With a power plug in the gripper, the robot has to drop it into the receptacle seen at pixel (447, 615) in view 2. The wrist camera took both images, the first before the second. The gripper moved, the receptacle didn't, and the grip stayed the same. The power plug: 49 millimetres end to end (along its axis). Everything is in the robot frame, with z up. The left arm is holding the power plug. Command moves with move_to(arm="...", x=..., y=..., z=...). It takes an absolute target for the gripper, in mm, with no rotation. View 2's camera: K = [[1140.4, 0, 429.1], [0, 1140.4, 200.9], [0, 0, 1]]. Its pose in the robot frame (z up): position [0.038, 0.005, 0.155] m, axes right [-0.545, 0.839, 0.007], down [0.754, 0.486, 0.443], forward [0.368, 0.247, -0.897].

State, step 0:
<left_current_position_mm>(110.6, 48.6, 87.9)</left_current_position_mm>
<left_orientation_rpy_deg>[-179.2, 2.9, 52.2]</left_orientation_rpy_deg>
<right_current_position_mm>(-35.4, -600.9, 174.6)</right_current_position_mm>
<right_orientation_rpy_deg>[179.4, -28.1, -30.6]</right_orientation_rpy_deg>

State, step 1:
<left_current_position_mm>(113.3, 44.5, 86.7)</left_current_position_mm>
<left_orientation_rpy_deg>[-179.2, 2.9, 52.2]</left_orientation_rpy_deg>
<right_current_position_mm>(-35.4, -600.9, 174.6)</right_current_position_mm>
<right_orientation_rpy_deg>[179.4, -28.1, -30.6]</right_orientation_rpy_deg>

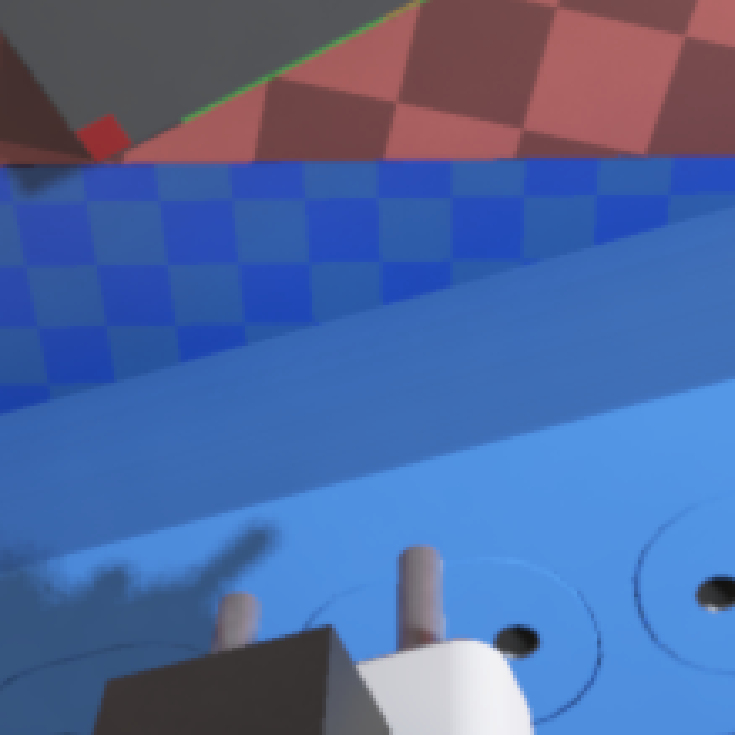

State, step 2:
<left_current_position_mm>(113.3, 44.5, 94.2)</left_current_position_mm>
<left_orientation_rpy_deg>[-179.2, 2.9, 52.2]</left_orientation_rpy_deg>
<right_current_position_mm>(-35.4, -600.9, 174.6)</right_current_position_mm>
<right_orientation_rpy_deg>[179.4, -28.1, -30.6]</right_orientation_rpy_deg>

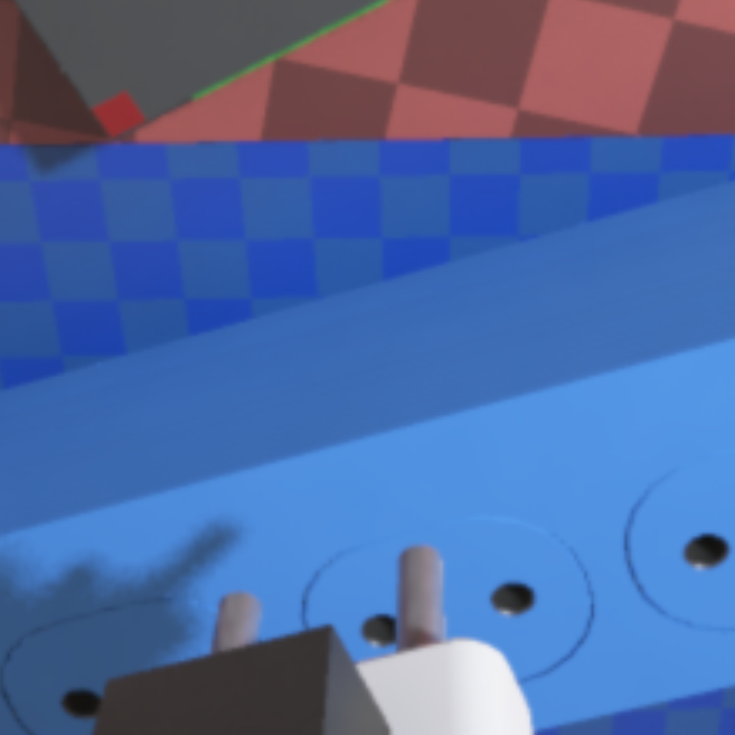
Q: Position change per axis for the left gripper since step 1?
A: (0.0, 0.0, 7.5)
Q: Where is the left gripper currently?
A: (113.3, 44.5, 94.2)
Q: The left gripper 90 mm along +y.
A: move_to(arm="left", x=113.3, y=134.5, z=94.2)
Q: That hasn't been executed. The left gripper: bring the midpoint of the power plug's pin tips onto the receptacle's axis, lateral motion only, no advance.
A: move_to(arm="left", x=138.3, y=75.8, z=94.2)
